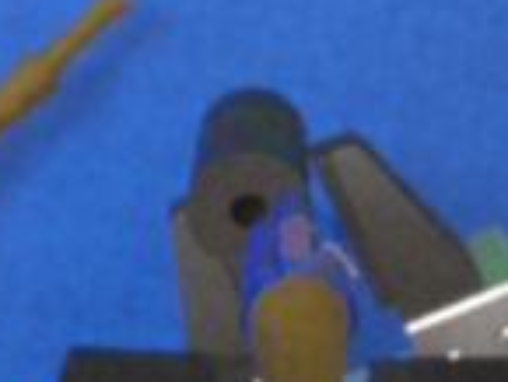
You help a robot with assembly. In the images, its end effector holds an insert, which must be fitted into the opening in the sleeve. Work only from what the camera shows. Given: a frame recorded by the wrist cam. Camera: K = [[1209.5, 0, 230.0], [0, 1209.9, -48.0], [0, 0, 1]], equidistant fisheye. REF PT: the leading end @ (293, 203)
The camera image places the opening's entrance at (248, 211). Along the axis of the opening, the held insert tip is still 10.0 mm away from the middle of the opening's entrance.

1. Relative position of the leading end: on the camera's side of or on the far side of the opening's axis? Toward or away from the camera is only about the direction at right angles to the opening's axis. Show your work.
Leading end at (293, 203), opening at (248, 211)
Gap along the axis ≈ 10.0 mm
Pushed straight in, it lands at (292, 167)
Its miss has a component of 44.5 px towards the camera
Scale that way ≈ 8.39 px/mm
Offset = 44.5 / 8.39 = 5.3 mm
Answer: Camera's side
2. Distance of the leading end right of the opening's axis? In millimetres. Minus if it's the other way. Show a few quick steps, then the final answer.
Leading end at (293, 203), opening at (248, 211)
Gap along the axis ≈ 10.0 mm
Pushed straight in, it lands at (292, 167)
Its miss has a component of 43.5 px right
Scale that way ≈ 9.14 px/mm
Offset = 43.5 / 9.14 = 4.8 mm
Answer: 4.8
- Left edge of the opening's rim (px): (229, 211)
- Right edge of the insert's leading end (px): (312, 203)
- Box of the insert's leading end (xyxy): [275, 186, 312, 221]
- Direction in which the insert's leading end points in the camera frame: [0.03, -0.17, 0.98]
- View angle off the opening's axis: 24°
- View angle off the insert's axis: 22°
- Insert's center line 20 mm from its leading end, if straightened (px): (297, 295)
